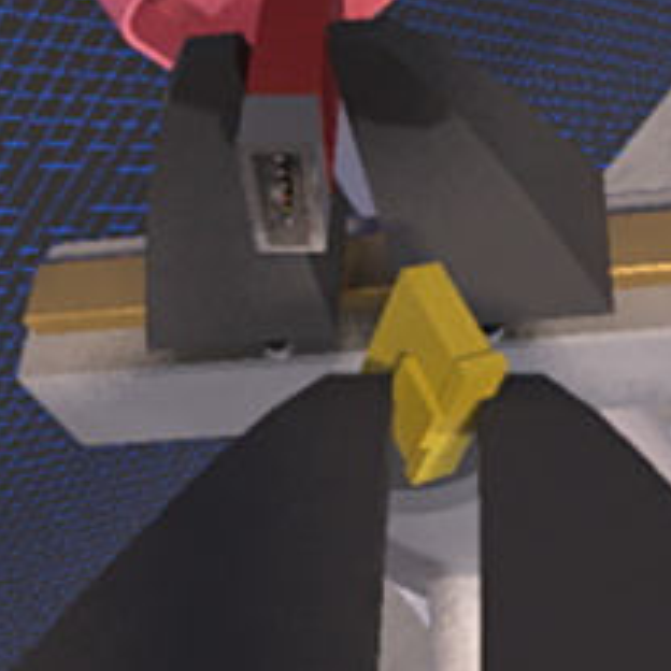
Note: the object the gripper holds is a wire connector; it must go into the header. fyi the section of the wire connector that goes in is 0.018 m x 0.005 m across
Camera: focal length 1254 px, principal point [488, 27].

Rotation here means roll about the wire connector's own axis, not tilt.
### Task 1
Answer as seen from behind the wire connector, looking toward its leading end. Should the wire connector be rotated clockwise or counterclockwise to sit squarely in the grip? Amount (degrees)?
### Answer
Counterclockwise, 20 degrees
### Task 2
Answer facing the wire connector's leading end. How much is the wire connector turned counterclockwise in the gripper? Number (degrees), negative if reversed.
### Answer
20
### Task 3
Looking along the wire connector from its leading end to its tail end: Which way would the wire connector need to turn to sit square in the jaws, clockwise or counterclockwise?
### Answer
Clockwise
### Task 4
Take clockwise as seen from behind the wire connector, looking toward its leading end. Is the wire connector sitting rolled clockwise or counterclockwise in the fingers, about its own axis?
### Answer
Clockwise
